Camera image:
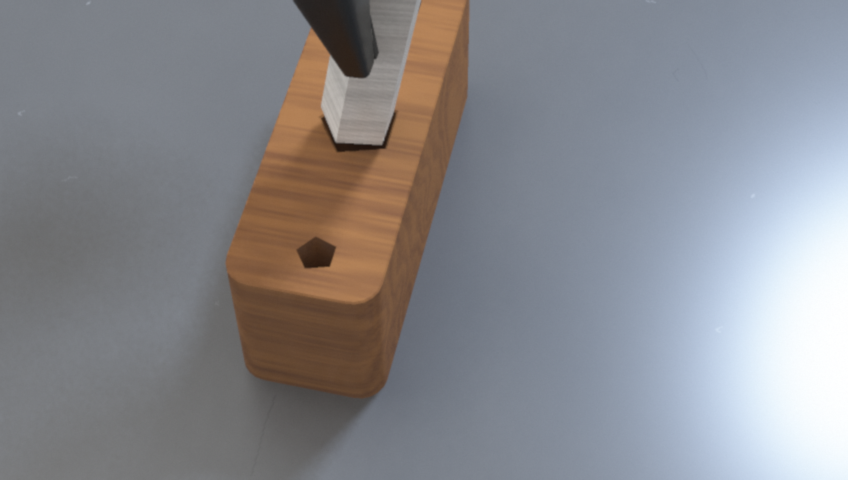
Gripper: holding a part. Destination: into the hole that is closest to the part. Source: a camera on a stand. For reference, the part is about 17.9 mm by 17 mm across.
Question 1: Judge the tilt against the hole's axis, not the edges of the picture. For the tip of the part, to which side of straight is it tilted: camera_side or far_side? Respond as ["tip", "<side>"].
["tip", "far_side"]
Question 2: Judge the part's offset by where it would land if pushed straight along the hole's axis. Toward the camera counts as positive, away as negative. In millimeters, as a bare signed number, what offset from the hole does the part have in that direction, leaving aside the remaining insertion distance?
0.8
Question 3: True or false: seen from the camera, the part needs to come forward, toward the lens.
False
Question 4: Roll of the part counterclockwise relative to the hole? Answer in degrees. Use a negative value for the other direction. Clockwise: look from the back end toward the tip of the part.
-2
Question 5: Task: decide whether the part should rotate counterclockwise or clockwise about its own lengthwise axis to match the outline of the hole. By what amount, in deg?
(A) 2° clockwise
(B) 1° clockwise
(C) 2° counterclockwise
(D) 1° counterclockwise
C
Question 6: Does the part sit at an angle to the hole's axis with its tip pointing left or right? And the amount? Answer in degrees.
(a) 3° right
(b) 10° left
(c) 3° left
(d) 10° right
b
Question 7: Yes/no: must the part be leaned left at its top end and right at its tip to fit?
yes
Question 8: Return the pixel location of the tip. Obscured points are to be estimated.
(357, 118)
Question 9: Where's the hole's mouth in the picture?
(359, 124)
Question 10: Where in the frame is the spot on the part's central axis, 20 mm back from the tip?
(369, 65)
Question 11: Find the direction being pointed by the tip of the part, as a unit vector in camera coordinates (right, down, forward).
[-0.17, 0.54, 0.82]
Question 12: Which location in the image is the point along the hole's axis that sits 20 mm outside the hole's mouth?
(355, 69)
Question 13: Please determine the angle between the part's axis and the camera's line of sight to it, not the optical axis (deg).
38
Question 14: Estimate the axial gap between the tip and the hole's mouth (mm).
3.2
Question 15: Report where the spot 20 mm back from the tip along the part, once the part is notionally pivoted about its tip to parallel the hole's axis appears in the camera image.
(354, 62)
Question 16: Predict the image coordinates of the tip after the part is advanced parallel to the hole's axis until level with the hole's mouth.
(358, 126)
